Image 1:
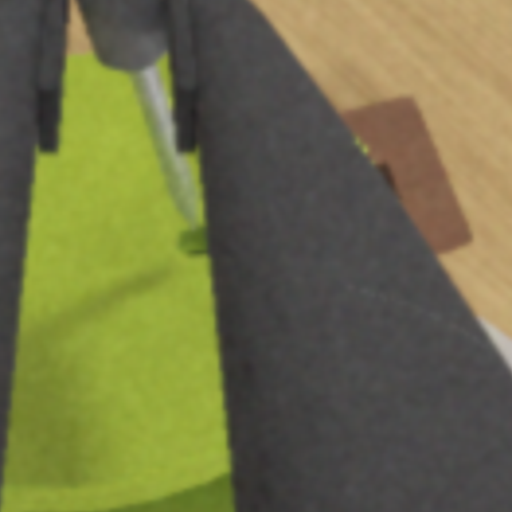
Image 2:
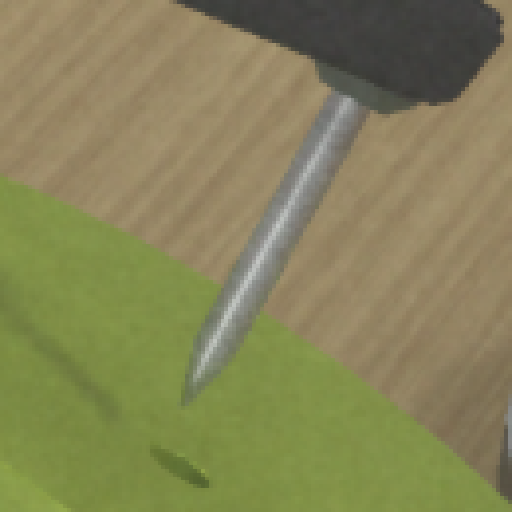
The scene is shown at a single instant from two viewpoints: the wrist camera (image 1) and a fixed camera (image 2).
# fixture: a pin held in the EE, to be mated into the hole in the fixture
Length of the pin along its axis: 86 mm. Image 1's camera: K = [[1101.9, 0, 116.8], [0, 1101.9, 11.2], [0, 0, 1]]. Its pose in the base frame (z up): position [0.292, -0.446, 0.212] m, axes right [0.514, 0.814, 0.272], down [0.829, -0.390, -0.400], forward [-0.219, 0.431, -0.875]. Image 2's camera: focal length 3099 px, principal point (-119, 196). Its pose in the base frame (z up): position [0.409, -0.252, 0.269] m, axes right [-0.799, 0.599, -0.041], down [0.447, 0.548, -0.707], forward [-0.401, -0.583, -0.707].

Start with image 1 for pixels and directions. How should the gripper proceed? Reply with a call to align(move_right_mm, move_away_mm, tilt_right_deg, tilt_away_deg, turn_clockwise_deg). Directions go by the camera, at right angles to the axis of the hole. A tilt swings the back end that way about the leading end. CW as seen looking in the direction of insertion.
align(0.1, 2.9, 8, 0, 0)
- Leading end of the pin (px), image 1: (194, 228)
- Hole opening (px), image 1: (196, 239)
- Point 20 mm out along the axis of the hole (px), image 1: (182, 131)
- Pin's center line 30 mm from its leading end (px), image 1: (139, 59)
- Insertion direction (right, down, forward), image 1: [0.13, 0.85, 0.51]
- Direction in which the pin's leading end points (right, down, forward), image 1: [0.27, 0.82, 0.51]
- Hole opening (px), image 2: (180, 465)
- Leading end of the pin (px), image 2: (181, 407)
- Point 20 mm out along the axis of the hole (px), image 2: (302, 276)
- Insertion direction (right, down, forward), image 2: [-0.50, 0.83, 0.27]
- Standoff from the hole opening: 4.8 mm
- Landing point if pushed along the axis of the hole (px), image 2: (152, 452)
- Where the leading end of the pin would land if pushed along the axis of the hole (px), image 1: (197, 253)
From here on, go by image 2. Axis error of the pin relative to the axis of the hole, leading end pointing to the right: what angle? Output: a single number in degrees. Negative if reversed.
+3.8
